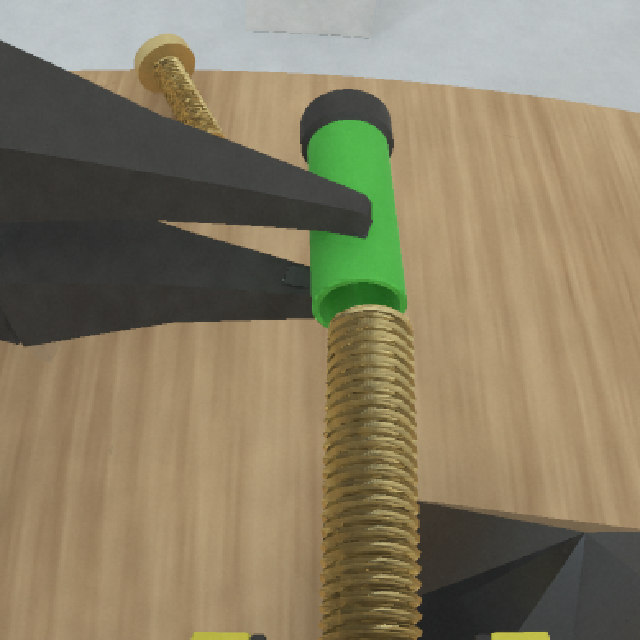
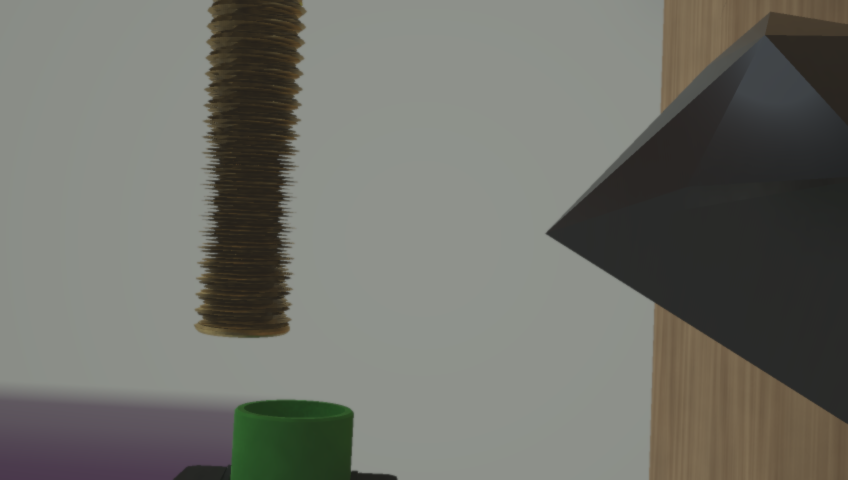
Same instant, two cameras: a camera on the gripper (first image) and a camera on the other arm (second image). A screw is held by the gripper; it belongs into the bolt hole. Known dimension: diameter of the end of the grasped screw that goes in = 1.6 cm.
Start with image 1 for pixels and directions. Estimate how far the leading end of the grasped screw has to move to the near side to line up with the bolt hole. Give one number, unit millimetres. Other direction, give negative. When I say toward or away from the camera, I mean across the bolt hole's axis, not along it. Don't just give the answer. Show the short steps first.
Image 1: leading end at [370, 328], bolt hole at [359, 308]
Image 2: leading end at [242, 331], bolt hole at [295, 408]
Let g be the gap along the axis, d the offset away from image 1's camera, and s the offset to the right in image 1
s ≈ 1.7 mm
In image 1 it looks 3.8 mm out along the axis: 0.79 g + 0.61 d = 3.8
In image 2 it looks -9.2 mm across the axis (right is positive): 1.0 d + 0.09 s = -9.2
Solving: g = 12.0 mm, d = -9.4 mm
Answer: -9.4
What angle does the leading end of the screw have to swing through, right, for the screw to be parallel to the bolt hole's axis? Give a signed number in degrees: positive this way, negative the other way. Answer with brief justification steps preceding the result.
Leading end at [370, 328]
50 mm back along its center line: [370, 593]
If it were straight, that would be at [392, 592]
The difference has a component of 22.1 px left
At about 6.48 px/mm, that's 22.1 / 6.48 = 3.4 mm
Its tail end leans asin(3.4 / 50) = 4° that way, so its leading end points right
Answer: -4
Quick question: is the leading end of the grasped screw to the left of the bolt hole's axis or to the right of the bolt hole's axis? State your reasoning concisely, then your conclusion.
Leading end at [370, 328], bolt hole at [359, 308]
Gap along the axis ≈ 12.1 mm
Pushed straight in, it lands at [366, 277]
Its miss has a component of 8.7 px right
Scale that way ≈ 5.1 px/mm
Offset = 8.7 / 5.1 = 1.7 mm
Answer: right
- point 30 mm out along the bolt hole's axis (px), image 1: [369, 439]
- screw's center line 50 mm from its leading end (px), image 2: [256, 27]
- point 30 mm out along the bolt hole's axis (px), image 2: [305, 225]
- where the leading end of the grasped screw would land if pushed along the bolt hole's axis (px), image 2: [238, 404]
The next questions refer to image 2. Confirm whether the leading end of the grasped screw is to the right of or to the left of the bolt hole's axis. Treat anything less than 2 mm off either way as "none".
left
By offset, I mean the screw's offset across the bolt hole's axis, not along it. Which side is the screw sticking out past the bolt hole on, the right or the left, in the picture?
left
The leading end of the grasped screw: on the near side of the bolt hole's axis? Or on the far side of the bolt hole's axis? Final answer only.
far side
